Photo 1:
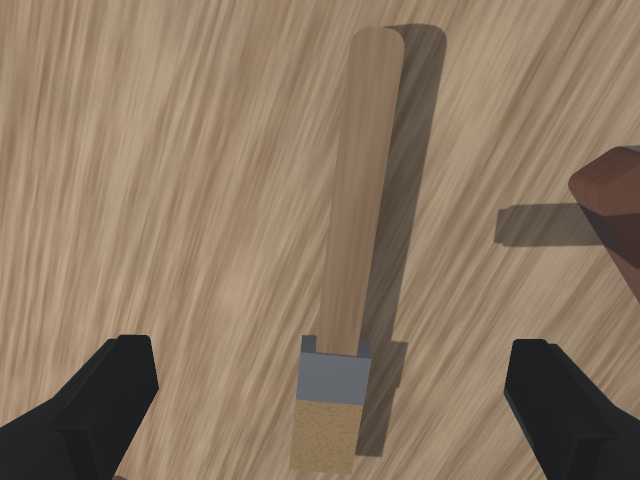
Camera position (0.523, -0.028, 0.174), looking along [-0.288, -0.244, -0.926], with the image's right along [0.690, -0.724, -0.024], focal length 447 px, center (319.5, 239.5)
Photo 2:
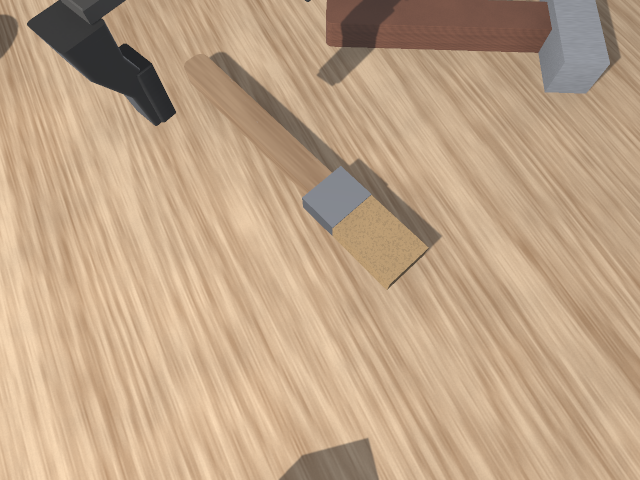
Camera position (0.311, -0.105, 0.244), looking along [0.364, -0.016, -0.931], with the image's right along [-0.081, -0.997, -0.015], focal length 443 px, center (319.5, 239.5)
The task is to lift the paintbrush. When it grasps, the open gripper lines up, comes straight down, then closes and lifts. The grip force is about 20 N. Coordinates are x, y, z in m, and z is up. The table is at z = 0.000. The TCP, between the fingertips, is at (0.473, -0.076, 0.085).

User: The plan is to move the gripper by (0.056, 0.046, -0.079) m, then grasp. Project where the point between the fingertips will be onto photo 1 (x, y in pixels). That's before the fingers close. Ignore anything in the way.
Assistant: (348, 45)

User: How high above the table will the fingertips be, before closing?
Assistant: 0.006 m

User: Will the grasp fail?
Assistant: No.

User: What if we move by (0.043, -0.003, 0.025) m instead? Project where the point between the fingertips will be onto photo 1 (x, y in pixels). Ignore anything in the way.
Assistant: (524, 318)

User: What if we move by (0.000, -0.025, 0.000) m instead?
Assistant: (398, 420)

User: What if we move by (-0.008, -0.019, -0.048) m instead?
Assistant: (354, 323)

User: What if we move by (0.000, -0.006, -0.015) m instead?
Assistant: (344, 342)

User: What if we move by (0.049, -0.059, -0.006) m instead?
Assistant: (631, 370)

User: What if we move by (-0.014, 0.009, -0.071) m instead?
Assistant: (288, 256)

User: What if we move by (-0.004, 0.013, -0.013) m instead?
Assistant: (284, 314)
